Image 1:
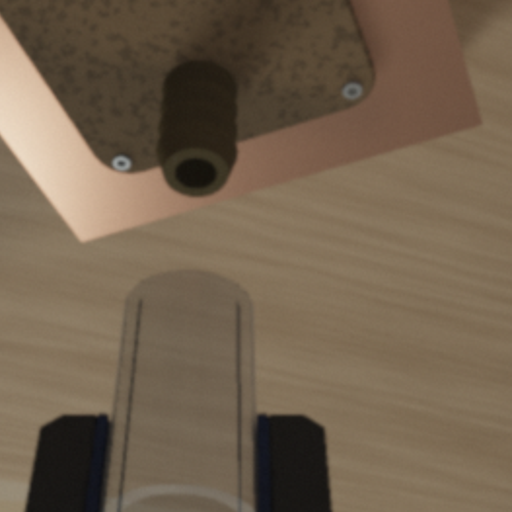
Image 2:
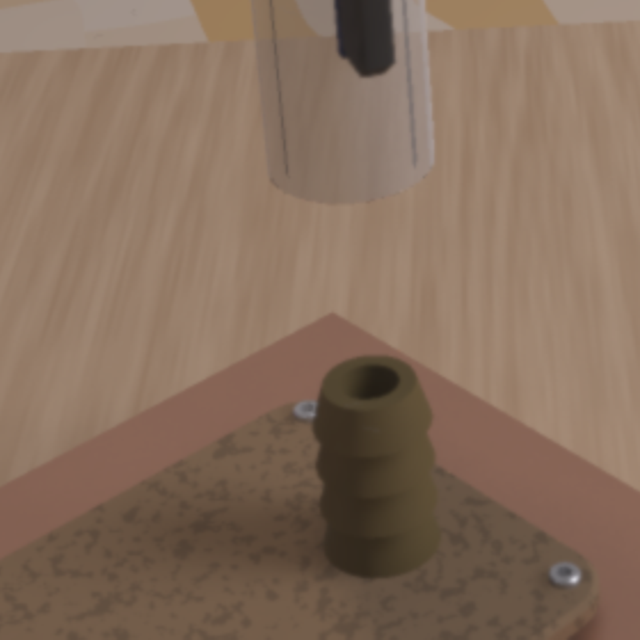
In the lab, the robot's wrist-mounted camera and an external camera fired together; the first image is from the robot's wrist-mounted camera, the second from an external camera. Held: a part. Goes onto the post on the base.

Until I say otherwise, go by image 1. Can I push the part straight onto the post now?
Yes. It's lined up and straight, so slide it straight on.
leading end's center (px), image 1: [189, 311]
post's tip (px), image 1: [195, 173]
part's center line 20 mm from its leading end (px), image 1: [183, 429]
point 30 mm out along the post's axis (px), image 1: [189, 306]
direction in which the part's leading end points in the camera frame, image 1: [0.00, -0.65, 0.76]
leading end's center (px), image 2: [351, 163]
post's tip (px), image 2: [369, 381]
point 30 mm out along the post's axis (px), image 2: [352, 171]
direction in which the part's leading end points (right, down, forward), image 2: [0.03, 0.92, 0.40]
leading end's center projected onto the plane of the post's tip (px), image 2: [369, 381]
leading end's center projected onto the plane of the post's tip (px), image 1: [195, 173]
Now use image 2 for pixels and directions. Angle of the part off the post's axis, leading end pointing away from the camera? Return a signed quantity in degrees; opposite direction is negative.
0.0
